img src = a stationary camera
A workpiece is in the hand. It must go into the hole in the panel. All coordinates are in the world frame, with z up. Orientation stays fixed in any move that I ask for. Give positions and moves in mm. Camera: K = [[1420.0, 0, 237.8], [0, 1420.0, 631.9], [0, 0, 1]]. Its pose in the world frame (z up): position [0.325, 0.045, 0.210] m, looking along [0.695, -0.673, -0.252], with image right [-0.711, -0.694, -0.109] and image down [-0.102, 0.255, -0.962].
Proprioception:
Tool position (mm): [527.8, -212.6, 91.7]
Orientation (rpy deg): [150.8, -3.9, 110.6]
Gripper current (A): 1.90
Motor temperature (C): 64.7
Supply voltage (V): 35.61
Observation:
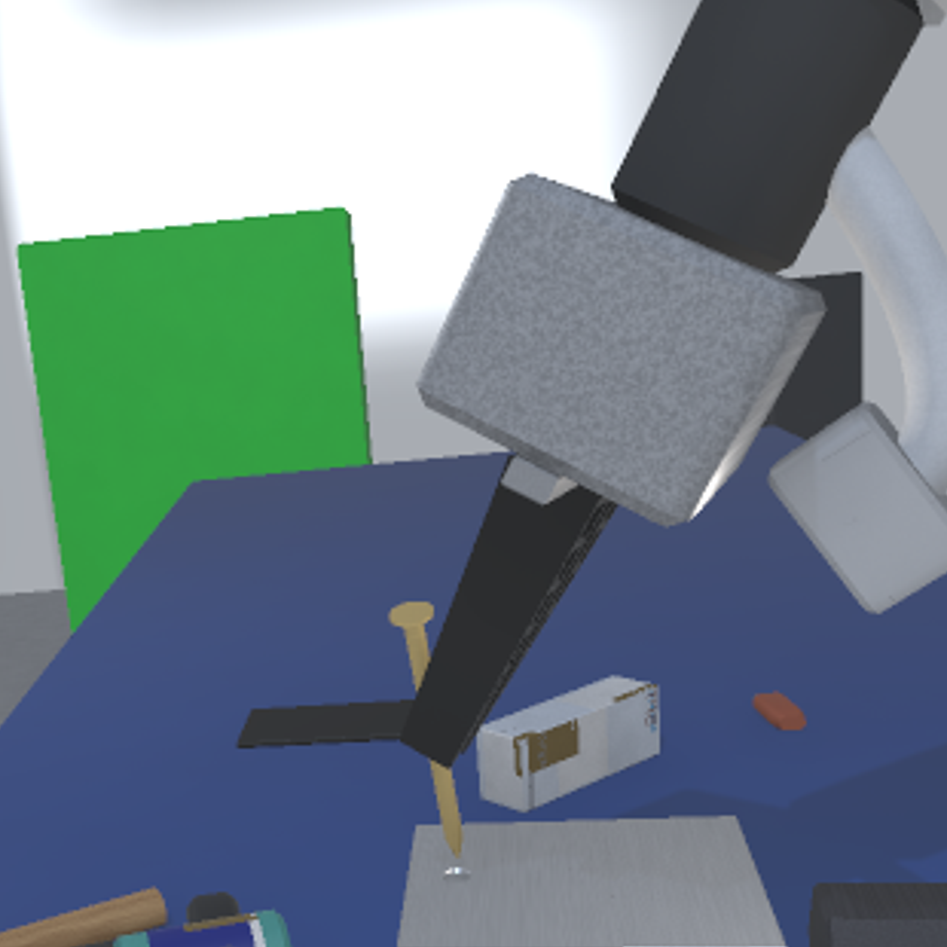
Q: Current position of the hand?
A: [527.8, -212.6, 91.7]
